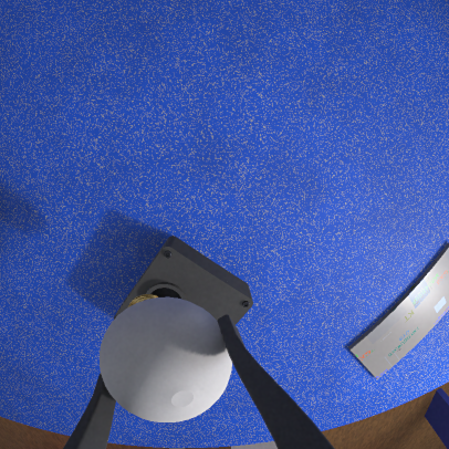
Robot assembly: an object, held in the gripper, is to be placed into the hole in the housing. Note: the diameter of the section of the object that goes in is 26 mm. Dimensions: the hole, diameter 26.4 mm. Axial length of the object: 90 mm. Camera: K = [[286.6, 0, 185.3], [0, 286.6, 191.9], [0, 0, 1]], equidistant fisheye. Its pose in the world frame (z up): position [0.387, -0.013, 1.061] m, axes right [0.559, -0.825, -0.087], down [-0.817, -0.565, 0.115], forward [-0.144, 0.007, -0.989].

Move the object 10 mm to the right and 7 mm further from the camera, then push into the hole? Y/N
No. Tilt the object's back end 17 degrees to the left and 14 degrees further from the camera, pivoting on its leading end. Then make that move, and slide it straight in.

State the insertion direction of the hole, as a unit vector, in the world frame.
[0.00, 0.00, -1.00]

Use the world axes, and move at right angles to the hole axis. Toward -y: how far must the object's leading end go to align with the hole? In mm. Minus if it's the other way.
12

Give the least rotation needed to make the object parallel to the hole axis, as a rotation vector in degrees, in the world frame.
[-13, -18, 0]

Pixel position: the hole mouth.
[165, 303]

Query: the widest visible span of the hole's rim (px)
35 px

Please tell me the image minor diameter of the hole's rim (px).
30 px

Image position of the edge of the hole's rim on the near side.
[170, 288]

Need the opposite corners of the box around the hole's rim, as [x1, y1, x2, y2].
[148, 287, 182, 317]

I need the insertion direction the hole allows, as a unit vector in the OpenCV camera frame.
[0.09, -0.12, 0.99]

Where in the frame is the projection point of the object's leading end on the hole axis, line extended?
[158, 325]

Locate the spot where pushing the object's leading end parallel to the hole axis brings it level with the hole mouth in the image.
[155, 290]

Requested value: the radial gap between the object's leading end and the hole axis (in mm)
12 mm
